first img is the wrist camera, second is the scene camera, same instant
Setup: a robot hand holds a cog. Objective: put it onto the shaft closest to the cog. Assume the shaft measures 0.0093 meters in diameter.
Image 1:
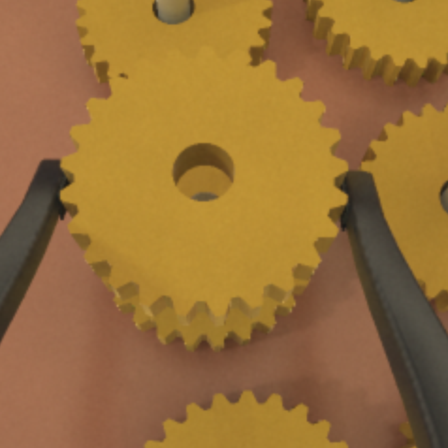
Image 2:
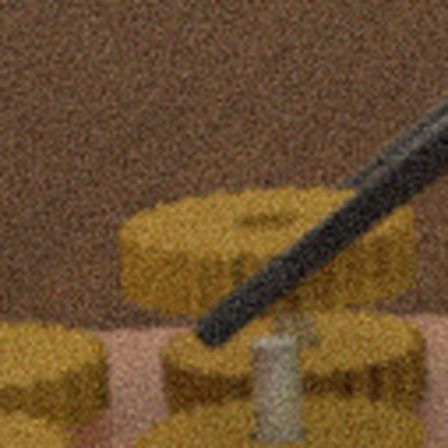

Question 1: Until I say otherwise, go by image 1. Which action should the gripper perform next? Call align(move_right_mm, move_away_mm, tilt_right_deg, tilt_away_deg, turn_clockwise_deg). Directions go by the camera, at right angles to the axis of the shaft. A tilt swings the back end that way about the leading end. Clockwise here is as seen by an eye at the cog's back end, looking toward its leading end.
align(0.0, 0.0, 0, 0, 0)
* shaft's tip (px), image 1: (205, 210)
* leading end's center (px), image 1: (204, 192)
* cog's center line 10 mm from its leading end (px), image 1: (203, 175)
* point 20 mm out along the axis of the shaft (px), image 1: (204, 179)
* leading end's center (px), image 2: (270, 282)
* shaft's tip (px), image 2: (273, 341)
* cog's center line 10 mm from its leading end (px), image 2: (267, 232)
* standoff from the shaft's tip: 12.0 mm
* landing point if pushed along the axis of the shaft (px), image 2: (273, 341)
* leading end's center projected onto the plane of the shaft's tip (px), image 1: (205, 210)
